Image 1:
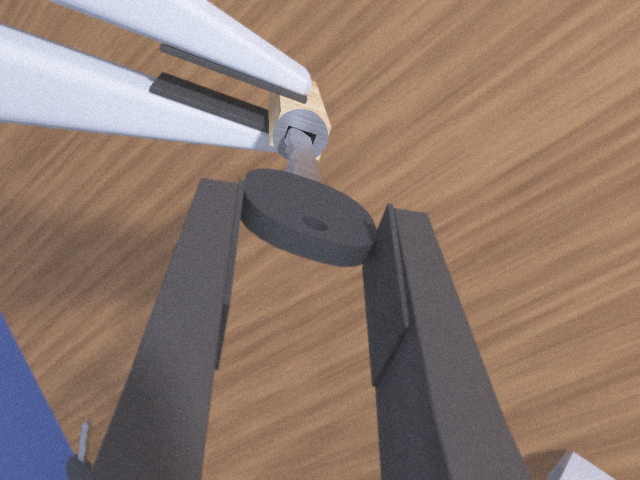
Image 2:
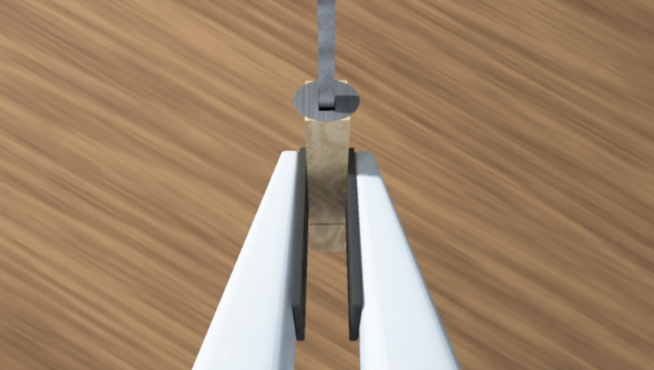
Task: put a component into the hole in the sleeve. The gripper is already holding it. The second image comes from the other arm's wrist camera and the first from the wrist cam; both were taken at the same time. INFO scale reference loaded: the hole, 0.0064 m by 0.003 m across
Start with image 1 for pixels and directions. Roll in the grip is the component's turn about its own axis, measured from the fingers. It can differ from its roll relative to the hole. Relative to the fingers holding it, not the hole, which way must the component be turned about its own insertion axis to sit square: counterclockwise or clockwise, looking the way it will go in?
Counterclockwise
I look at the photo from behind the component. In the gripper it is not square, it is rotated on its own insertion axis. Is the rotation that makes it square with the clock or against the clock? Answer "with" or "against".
against
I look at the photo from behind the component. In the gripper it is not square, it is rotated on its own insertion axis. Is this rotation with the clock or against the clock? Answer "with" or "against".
with
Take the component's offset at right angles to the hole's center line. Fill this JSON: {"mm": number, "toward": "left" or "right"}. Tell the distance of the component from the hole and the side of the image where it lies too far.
{"mm": 1.2, "toward": "left"}
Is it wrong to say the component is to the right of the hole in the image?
Yes
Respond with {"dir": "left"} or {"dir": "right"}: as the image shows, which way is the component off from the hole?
{"dir": "left"}
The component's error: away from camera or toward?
Toward the camera.
